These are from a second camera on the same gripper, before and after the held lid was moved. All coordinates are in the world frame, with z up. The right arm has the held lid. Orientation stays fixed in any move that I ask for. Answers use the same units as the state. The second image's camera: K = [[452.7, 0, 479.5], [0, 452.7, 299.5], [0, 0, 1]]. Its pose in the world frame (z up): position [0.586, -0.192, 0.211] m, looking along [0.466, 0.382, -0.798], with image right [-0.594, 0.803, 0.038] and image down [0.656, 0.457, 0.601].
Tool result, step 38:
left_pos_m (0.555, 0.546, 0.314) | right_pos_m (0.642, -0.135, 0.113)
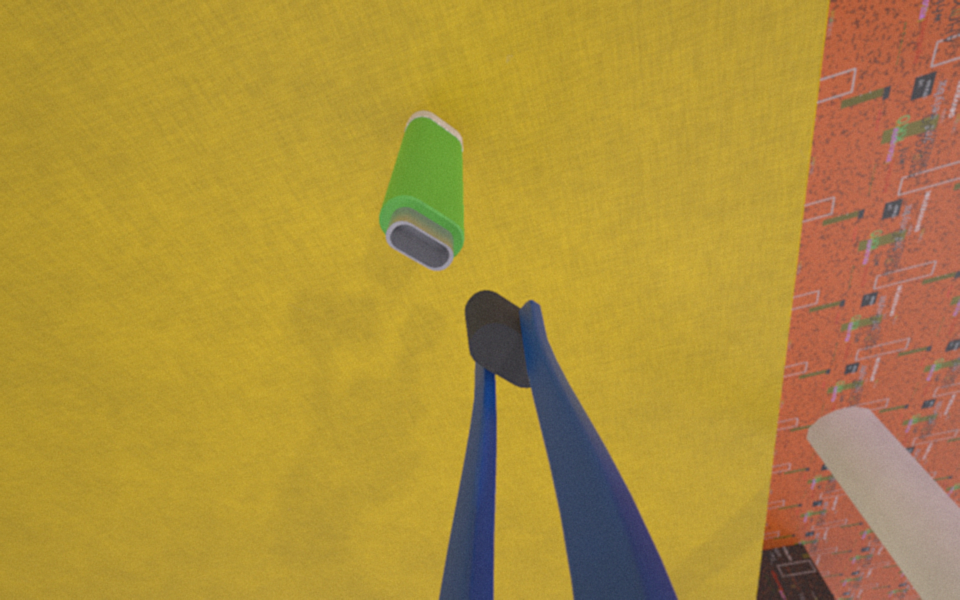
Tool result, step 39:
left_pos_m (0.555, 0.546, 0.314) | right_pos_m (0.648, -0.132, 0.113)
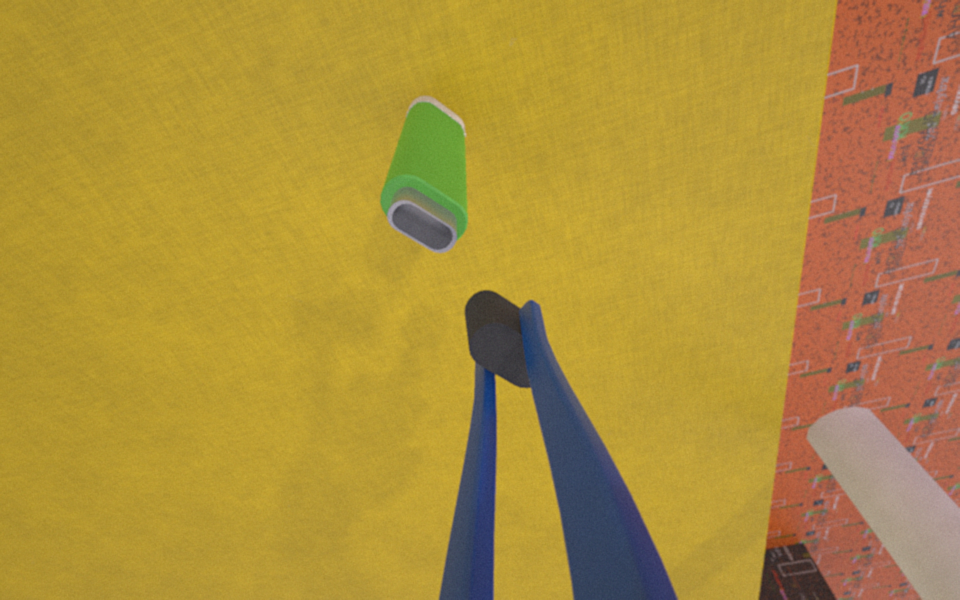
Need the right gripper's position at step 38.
(0.642, -0.135, 0.113)

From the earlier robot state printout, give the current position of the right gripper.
(0.648, -0.132, 0.113)
